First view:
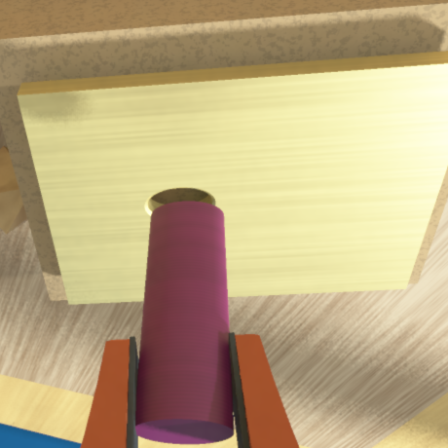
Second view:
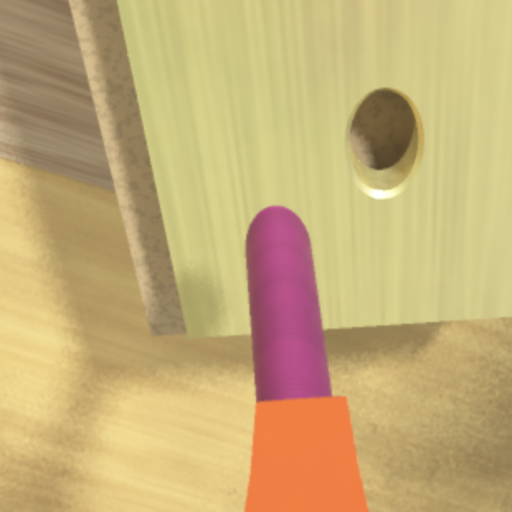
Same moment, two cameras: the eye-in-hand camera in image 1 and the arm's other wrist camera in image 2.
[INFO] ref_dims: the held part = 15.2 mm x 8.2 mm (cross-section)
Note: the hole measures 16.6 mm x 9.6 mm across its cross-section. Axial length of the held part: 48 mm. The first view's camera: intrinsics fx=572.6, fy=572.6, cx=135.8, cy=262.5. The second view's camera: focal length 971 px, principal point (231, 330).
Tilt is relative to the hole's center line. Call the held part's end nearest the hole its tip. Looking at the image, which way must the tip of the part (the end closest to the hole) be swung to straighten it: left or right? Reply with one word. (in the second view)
right
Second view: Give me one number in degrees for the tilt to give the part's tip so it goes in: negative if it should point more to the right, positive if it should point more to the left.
-3°
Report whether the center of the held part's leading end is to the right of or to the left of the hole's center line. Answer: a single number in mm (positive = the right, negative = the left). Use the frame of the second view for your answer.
-14.7
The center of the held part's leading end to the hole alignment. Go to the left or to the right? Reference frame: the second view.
Right
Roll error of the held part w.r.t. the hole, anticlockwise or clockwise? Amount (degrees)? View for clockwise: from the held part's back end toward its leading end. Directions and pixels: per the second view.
0°
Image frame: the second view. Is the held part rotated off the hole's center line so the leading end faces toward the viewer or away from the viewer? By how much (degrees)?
4° toward
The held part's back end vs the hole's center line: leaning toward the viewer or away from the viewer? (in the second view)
Away
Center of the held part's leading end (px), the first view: (187, 216)
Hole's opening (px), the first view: (180, 204)
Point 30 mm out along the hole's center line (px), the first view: (185, 289)
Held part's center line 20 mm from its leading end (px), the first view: (185, 289)
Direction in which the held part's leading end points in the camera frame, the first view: [0.07, -0.73, 0.68]
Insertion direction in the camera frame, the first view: [0.02, -0.69, 0.73]
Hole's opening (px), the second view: (384, 145)
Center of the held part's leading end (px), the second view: (278, 253)
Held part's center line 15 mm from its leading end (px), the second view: (288, 343)
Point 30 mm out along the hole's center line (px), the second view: (406, 288)
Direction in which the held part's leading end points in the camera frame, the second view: [-0.04, -0.73, 0.68]
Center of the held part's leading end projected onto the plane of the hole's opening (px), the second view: (277, 147)
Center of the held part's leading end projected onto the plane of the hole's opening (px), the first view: (182, 155)
